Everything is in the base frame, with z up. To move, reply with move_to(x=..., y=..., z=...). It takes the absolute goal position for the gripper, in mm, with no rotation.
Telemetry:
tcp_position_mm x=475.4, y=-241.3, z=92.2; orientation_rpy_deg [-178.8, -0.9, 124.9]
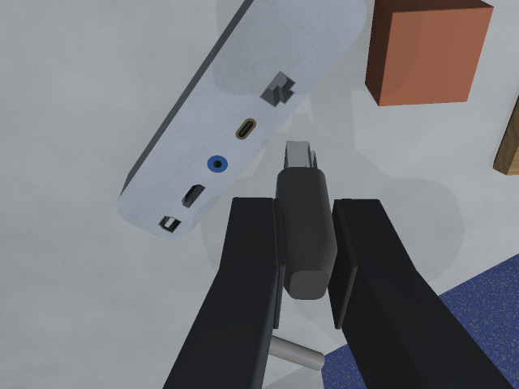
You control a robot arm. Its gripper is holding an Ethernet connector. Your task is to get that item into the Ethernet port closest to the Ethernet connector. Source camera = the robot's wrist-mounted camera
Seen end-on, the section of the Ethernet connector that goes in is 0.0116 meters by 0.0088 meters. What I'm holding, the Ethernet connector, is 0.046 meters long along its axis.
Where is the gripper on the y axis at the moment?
-241.3
